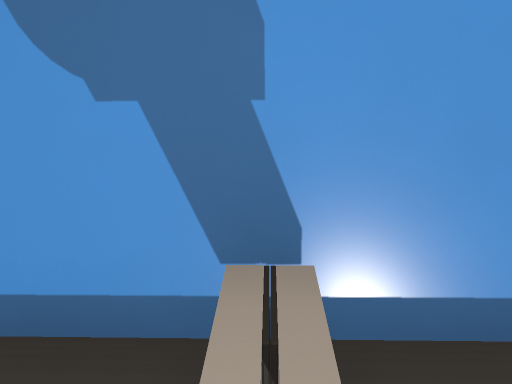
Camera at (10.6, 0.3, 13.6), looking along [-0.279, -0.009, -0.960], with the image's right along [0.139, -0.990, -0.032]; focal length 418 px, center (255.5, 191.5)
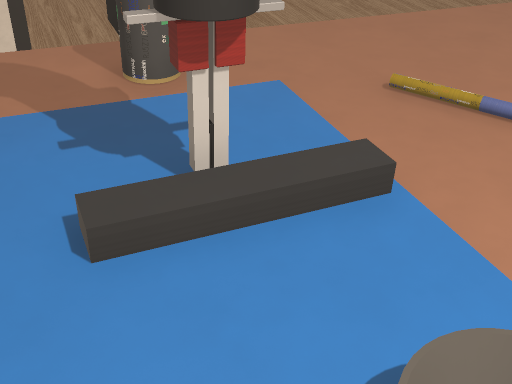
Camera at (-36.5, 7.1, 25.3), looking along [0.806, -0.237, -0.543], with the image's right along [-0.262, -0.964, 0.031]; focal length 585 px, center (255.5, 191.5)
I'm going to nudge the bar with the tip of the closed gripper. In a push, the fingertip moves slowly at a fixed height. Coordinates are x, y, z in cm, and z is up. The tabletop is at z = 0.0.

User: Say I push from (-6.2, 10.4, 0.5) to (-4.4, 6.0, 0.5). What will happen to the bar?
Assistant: It slides along with almost no turn.
